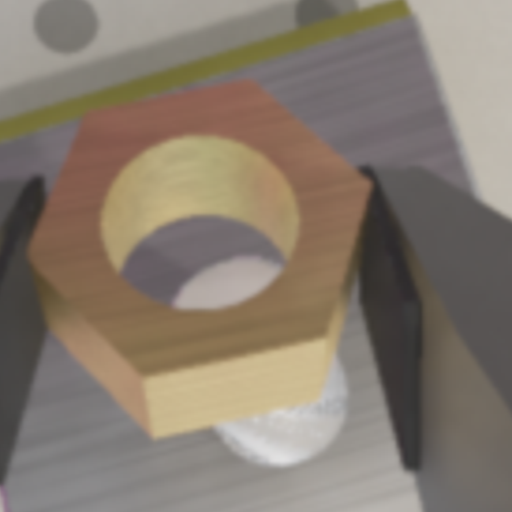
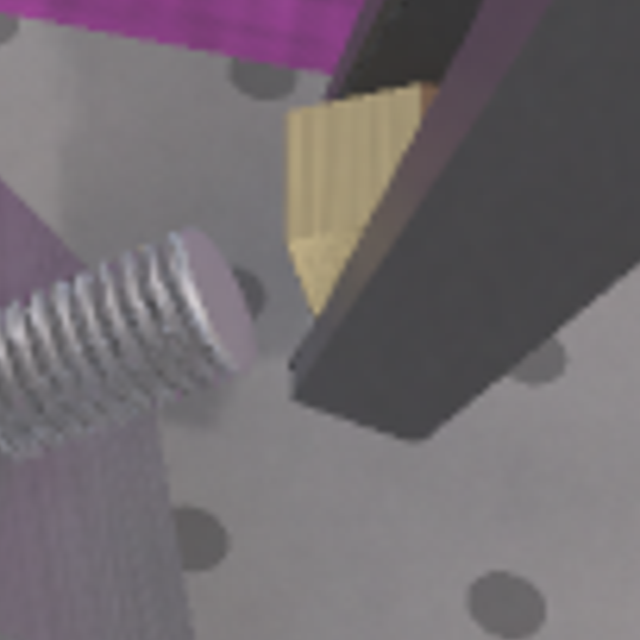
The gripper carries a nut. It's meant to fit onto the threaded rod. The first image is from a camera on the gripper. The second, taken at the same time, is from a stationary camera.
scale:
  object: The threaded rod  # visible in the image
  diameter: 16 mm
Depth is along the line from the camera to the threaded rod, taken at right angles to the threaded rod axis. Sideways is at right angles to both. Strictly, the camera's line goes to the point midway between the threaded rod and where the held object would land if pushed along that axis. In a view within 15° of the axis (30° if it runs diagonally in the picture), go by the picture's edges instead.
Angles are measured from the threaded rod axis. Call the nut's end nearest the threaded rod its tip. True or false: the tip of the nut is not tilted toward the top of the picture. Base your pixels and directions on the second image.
False
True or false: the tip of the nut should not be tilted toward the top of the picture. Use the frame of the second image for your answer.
True
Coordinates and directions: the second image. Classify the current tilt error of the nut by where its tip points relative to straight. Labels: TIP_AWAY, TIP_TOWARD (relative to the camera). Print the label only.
TIP_AWAY
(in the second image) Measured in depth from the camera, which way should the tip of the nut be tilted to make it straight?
Toward the camera
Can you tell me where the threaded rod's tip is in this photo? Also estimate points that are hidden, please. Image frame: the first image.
(239, 330)
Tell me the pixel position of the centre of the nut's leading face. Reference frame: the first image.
(205, 292)
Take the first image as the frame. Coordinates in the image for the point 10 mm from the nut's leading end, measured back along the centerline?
(201, 240)
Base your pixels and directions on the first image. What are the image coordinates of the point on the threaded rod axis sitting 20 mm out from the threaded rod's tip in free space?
(197, 258)
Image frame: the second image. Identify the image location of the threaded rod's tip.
(221, 298)
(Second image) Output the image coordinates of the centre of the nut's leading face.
(334, 243)
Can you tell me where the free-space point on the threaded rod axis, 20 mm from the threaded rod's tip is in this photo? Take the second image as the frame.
(407, 224)
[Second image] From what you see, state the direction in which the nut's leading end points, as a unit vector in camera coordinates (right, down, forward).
[-0.85, 0.21, 0.48]
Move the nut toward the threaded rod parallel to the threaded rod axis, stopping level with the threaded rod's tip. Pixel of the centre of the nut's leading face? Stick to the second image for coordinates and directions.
(218, 289)
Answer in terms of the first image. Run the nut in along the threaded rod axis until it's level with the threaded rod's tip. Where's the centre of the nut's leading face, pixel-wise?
(231, 335)
